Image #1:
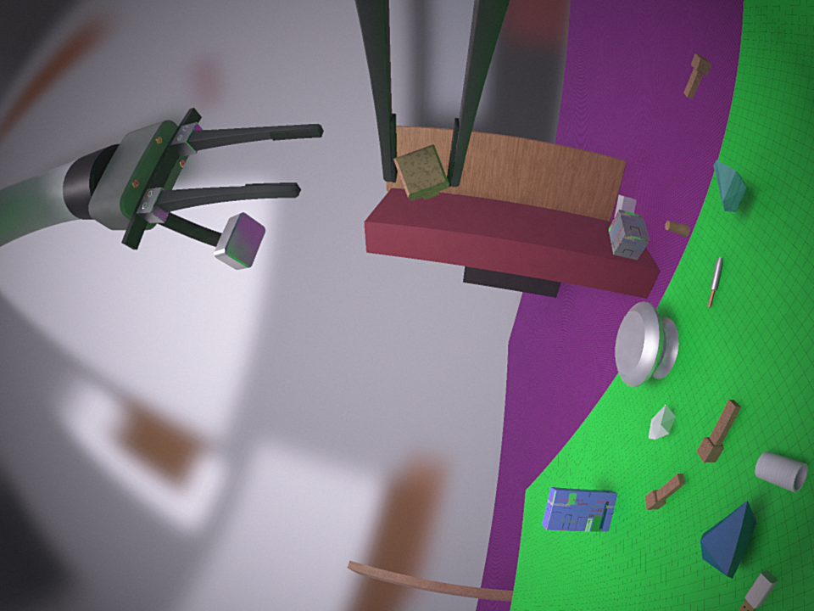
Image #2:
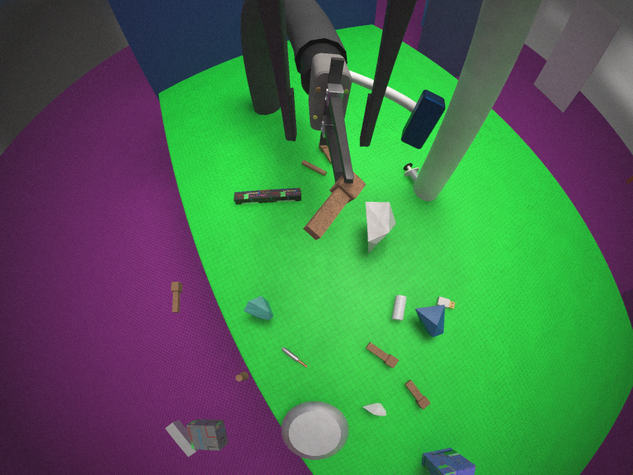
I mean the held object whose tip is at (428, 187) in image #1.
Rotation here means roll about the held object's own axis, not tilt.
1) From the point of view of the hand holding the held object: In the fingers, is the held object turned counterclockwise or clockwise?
Counterclockwise
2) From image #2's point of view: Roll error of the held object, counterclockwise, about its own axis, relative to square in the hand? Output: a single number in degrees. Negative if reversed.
-24
